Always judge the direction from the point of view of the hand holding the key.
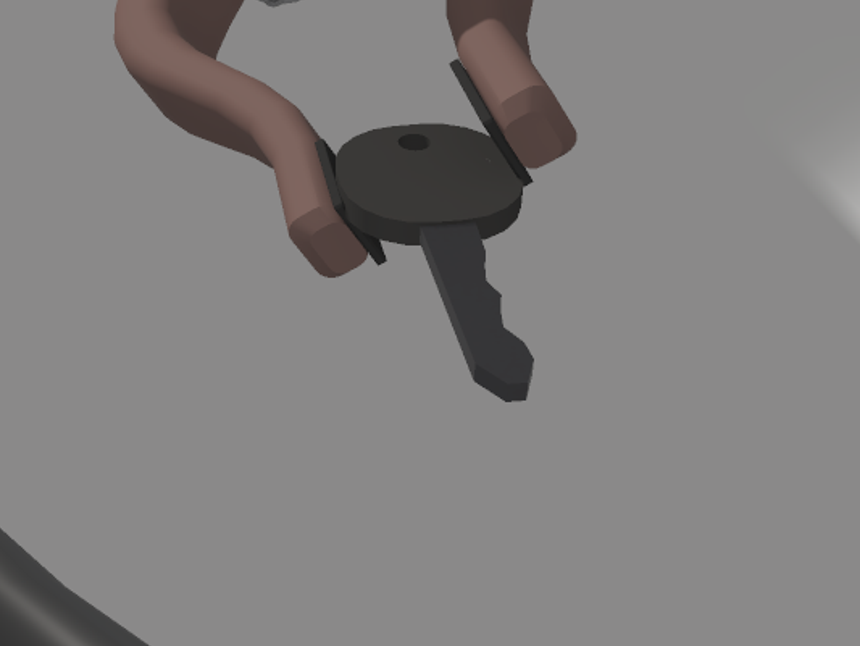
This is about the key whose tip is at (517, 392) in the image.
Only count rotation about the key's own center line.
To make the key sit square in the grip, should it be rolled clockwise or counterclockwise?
clockwise

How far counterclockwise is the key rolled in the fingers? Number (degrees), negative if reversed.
31
